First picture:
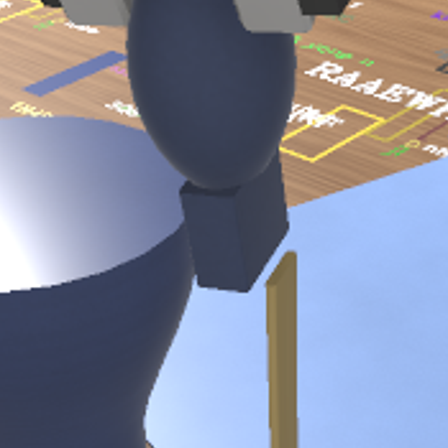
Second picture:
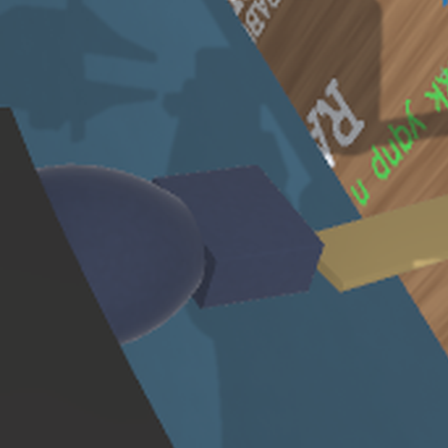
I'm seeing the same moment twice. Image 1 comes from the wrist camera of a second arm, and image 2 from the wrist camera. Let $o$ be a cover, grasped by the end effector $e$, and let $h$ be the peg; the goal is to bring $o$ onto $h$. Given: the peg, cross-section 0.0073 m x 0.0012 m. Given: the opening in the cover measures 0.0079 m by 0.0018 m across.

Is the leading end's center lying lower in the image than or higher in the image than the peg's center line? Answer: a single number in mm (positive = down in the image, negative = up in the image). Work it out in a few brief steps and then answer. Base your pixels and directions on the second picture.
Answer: Leading end at (283,226), peg at (318,264)
Gap along the axis ≈ 2.3 mm
Pushed straight on, it lands at (304,220)
Its miss has a component of 45.9 px up in the image
Scale that way ≈ 11.24 px/mm
Offset = 45.9 / 11.24 = 4.1 mm
Answer: -4.1
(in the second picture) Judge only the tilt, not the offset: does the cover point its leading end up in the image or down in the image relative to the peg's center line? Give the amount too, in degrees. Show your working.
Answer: Leading end at (283,226)
10 mm back along its center line: (186,240)
If it were straight, that would be at (189,252)
The difference has a component of 12.7 px up in the image
At about 11.53 px/mm, that's 12.7 / 11.53 = 1.1 mm
Its tail end leans asin(1.1 / 10) = 6° that way, so its leading end points down in the image
Answer: 6 deg down
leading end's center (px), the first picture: (244,258)
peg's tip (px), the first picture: (281,267)
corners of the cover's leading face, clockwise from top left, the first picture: (241,224), (291,230), (248,295), (196,288)
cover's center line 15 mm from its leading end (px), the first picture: (222,124)
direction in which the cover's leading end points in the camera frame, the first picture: [0.12, 0.72, 0.68]
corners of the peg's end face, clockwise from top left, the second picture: (296,235), (344,283), (341,293), (293,245)
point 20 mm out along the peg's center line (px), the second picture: (127,320)
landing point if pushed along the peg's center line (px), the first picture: (245,277)
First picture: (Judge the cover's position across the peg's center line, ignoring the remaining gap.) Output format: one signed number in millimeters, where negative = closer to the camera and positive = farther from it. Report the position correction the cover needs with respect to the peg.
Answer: 1.7
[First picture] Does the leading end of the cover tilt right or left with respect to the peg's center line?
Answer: right
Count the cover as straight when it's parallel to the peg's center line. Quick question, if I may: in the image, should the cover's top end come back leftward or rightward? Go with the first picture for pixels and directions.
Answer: It should come back 6° rightward.
